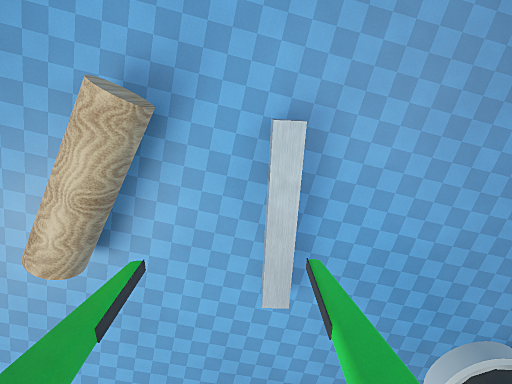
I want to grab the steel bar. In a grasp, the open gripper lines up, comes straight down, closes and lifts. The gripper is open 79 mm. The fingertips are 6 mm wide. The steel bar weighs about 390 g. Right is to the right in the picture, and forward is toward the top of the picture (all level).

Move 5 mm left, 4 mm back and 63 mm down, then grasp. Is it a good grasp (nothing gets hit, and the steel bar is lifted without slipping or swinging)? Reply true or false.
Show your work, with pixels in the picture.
Open fingertips: (171, 219) and (281, 219)
Their height above the table: 3 mm
Way in: a finger hits the steel bar at (284, 225).
Answer: false
